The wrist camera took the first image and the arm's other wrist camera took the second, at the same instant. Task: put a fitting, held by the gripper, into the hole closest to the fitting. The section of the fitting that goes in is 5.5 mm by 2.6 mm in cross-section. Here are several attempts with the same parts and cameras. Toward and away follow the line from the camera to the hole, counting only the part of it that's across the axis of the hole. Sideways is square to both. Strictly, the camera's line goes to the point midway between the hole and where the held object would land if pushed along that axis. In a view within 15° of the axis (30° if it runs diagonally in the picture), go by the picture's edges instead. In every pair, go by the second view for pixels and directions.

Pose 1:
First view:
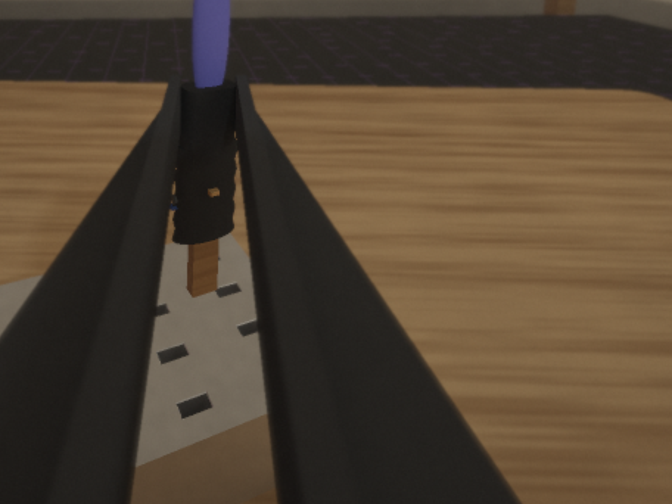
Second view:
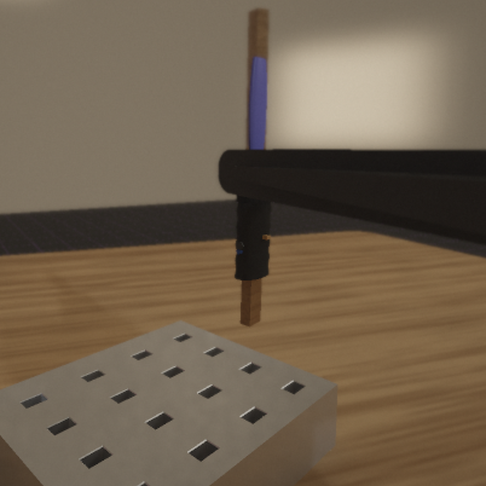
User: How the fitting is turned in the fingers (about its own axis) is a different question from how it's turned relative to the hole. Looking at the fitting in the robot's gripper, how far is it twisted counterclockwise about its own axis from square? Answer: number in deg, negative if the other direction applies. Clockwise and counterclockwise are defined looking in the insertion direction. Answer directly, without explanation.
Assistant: +27

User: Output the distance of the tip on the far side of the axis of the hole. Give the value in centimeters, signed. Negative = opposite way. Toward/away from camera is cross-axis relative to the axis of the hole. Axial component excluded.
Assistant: +0.39

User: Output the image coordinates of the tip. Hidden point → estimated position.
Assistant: (250, 322)

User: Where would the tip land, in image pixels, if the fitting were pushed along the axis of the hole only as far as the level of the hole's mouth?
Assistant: (248, 405)

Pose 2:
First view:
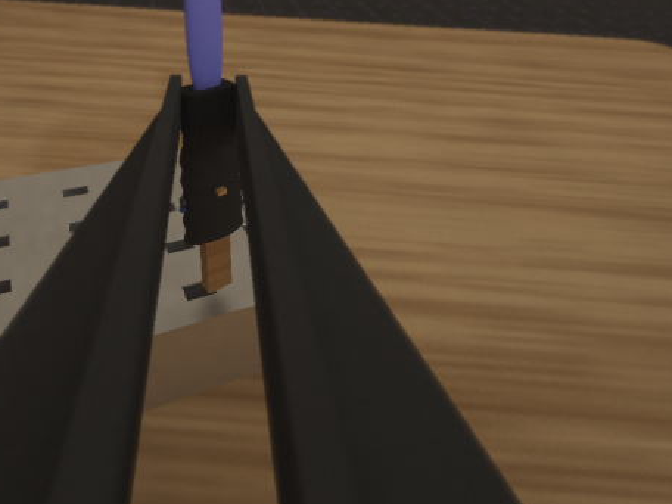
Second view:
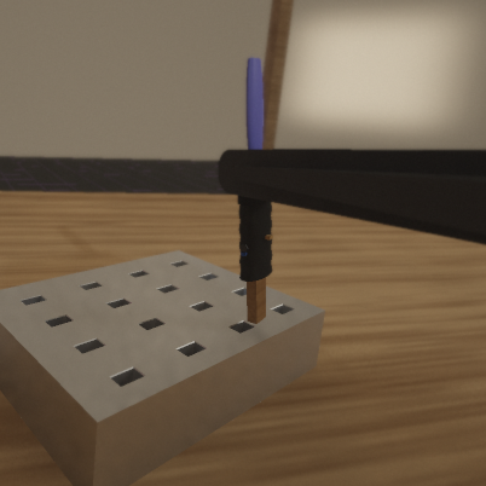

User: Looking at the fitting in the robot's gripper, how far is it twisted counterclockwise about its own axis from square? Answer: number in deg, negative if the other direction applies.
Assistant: +30

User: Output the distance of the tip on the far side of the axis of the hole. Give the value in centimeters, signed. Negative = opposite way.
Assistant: +0.14

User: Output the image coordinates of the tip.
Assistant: (256, 319)

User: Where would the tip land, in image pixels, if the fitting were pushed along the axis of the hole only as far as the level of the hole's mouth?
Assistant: (255, 327)

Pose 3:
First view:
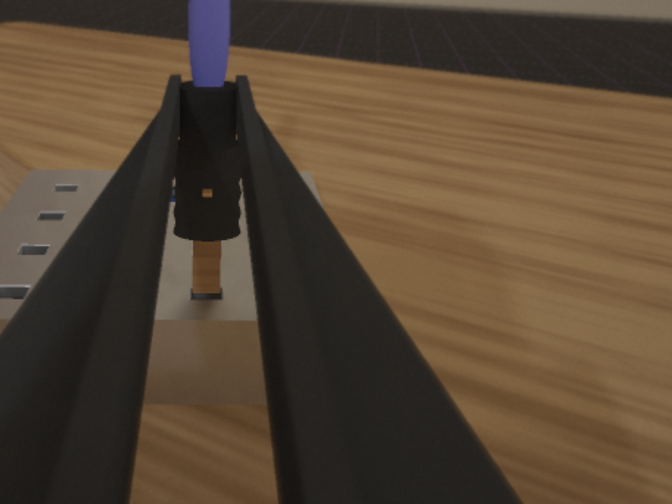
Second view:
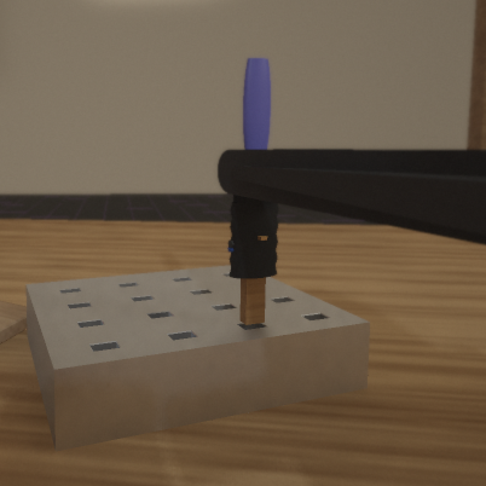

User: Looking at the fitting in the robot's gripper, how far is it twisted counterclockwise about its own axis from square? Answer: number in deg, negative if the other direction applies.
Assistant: 0

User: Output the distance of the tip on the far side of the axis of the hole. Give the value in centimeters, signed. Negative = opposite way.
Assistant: 0.00

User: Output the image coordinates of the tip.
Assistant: (252, 321)

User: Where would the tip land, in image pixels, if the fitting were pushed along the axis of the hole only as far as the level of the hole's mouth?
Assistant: (252, 325)

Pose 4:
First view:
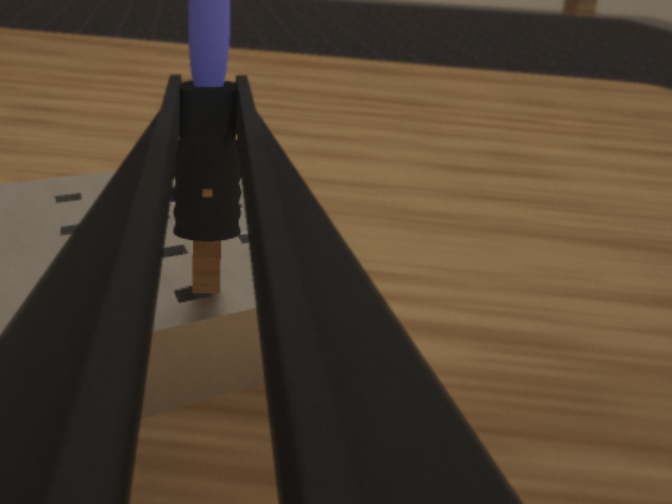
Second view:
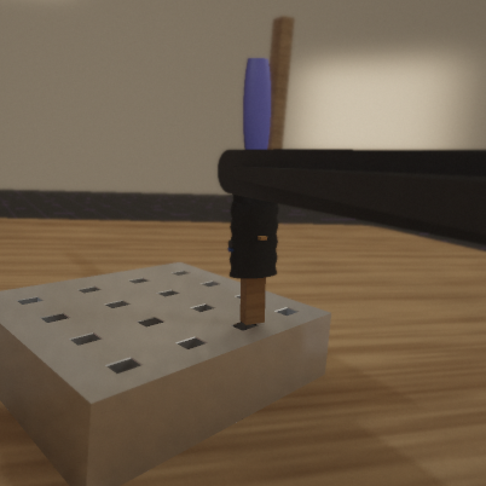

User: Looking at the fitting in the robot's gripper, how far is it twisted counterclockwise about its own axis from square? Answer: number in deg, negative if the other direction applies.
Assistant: 0

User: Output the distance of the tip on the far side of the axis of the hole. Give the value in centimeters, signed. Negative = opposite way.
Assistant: +0.25

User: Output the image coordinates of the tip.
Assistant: (252, 321)

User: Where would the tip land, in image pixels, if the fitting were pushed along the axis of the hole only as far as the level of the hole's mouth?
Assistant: (252, 323)
